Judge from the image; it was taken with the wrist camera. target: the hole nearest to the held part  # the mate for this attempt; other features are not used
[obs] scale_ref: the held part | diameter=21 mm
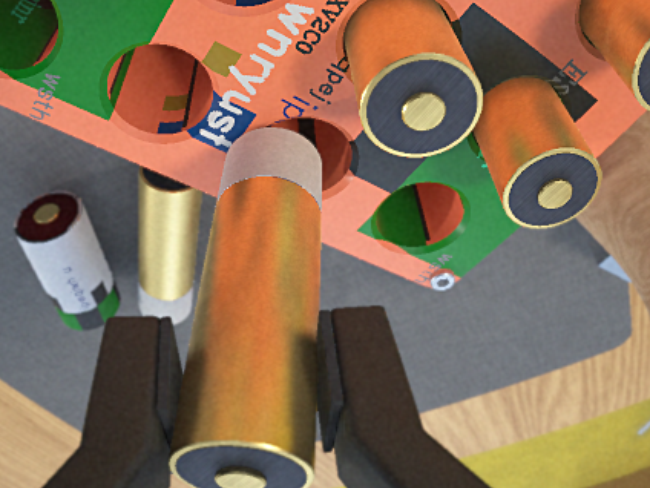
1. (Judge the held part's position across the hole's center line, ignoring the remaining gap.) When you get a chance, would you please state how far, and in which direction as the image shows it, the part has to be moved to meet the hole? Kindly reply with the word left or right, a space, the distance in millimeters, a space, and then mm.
right 6.3 mm
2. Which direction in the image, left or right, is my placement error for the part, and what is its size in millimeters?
Left, 6.3 mm
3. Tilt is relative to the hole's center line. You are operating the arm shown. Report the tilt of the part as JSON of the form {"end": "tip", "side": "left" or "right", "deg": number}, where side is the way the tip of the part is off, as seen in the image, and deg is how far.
{"end": "tip", "side": "right", "deg": 4}
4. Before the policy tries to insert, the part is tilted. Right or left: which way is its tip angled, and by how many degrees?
Right, 4 degrees
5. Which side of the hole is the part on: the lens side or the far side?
the lens side
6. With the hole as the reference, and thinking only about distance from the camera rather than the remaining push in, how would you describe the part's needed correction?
Further from the camera
